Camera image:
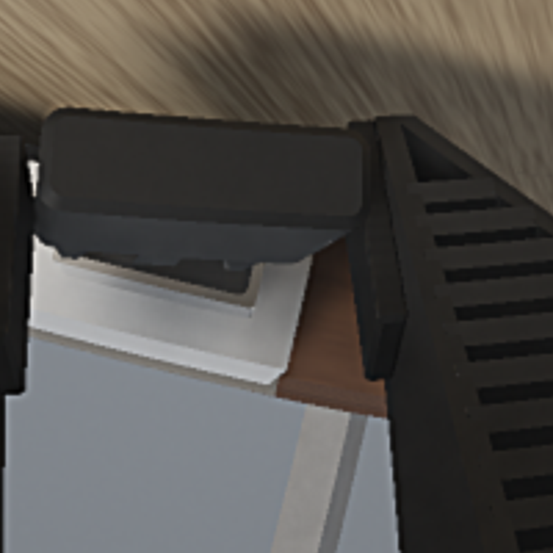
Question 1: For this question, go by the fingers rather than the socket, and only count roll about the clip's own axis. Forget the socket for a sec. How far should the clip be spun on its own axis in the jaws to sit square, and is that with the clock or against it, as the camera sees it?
5.0 degrees against the clock

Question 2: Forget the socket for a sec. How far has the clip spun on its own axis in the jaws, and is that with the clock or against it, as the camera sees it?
5.0 degrees with the clock

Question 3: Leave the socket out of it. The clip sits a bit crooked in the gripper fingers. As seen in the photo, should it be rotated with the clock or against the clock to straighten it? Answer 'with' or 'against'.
against

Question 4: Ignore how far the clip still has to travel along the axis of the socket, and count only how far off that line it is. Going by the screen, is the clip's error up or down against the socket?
The error is down on the screen.

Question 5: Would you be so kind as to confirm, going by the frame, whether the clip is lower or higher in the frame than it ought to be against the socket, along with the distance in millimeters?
Lower, 1.8 mm

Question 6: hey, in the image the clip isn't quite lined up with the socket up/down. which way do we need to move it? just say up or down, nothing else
up

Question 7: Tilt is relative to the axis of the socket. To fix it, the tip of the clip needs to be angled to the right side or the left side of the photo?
It needs to be angled to the right side.

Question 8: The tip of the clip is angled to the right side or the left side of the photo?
It is angled to the left side.

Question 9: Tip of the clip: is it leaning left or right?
Left.

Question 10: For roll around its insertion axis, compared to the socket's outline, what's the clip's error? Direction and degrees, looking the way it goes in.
Counterclockwise 10.9°

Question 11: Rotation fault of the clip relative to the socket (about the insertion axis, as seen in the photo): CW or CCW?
CCW
